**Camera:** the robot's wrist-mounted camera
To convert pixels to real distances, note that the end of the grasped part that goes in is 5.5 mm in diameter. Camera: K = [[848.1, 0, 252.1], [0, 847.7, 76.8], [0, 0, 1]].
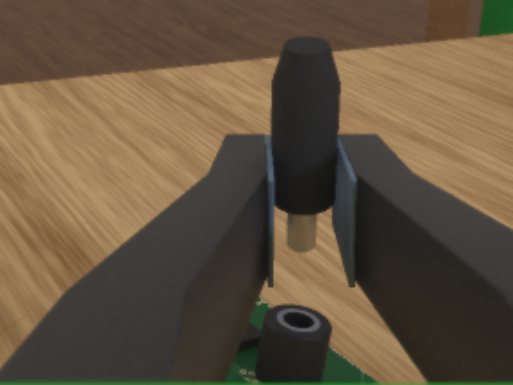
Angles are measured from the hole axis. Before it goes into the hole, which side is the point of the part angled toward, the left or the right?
It's angled toward the right.
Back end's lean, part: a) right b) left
b
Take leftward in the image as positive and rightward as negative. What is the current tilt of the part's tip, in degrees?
-7°
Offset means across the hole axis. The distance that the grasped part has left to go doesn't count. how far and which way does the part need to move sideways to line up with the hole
2.0 mm right
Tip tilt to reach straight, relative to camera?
13° toward the camera.
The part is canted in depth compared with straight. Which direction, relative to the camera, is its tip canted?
Away from the camera
